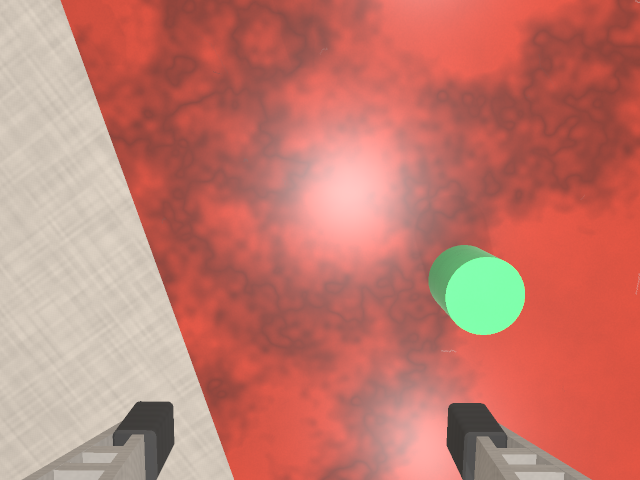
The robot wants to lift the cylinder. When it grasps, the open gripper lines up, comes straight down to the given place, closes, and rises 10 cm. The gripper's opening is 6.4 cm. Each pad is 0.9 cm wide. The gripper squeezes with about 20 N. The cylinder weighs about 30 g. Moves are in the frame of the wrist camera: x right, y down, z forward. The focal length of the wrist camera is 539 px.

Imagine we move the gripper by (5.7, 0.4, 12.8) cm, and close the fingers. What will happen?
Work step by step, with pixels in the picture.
Open fingertips: (369, 339) and (504, 340)
Their height above the table: 1.8 cm
Way in: clear.
Between the pads: nothing. They close 0.4 cm to the side of it.
Answer: The fingers miss it, and close on air.

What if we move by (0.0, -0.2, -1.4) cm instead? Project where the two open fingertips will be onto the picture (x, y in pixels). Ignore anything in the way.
(155, 439) and (463, 441)
